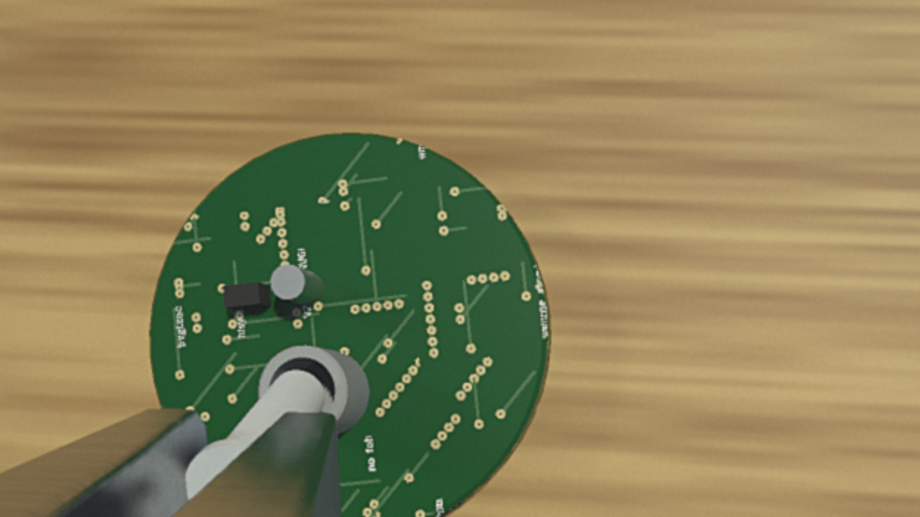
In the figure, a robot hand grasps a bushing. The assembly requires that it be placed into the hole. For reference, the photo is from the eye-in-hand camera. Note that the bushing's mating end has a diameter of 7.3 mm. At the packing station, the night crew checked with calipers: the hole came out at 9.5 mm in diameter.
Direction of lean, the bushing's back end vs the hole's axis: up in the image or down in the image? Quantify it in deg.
20.9° down
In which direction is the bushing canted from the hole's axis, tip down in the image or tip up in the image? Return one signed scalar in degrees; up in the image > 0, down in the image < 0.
20.9
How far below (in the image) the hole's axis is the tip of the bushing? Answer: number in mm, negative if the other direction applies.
0.6
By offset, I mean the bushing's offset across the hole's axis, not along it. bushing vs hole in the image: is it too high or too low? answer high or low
low
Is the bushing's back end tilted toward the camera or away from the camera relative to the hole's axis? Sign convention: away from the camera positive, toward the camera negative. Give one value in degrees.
-4.6
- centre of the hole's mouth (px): [301, 391]
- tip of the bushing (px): [298, 395]
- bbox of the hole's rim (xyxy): [268, 357, 335, 425]
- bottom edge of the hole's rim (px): [299, 425]
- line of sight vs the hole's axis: 18.9°
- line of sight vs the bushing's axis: 25.3°
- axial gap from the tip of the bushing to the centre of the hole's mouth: 1.5 mm
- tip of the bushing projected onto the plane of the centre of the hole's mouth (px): [301, 395]
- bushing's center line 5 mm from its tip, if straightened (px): [285, 395]
